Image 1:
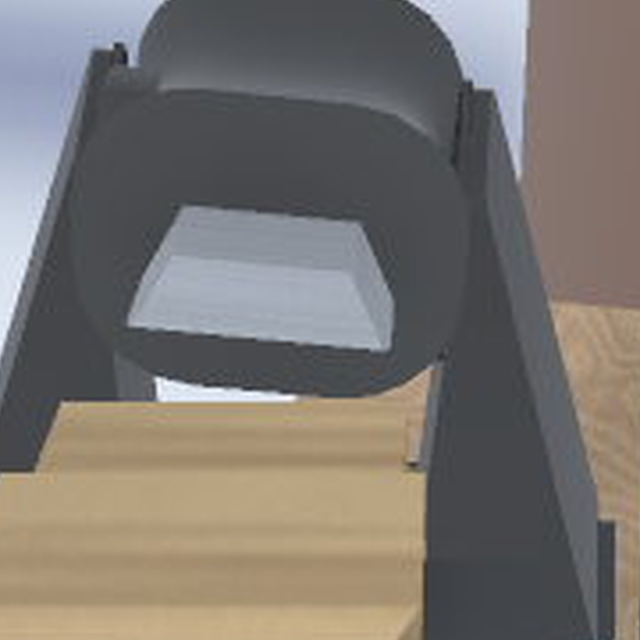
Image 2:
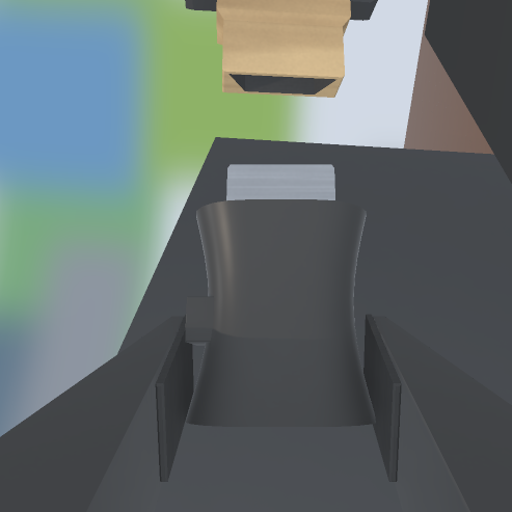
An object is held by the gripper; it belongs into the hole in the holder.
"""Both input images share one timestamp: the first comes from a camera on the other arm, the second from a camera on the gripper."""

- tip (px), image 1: (259, 302)
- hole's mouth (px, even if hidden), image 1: (239, 458)
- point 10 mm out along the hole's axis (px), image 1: (252, 396)
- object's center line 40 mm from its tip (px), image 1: (293, 142)
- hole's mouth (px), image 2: (281, 85)
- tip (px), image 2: (280, 170)
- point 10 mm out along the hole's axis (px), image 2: (281, 128)
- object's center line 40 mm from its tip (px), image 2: (281, 369)
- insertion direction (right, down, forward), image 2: [0.00, -0.96, 0.29]
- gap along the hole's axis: 17.4 mm
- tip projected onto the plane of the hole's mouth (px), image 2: (280, 95)
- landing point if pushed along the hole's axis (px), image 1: (238, 401)
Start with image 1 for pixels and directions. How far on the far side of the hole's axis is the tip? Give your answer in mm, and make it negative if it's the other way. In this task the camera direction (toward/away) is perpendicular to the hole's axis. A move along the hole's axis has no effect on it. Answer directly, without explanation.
-4.6
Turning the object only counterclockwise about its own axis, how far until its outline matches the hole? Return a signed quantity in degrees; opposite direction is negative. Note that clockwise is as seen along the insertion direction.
-6
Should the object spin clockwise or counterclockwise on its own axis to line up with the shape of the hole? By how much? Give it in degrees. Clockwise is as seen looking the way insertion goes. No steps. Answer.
clockwise, 6°
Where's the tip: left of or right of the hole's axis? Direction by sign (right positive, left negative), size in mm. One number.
-0.9
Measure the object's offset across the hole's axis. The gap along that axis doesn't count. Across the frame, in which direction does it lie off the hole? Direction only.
left
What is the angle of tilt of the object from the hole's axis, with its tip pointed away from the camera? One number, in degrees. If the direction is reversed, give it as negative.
-1
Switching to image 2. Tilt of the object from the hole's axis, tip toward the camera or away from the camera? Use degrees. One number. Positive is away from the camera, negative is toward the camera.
+1
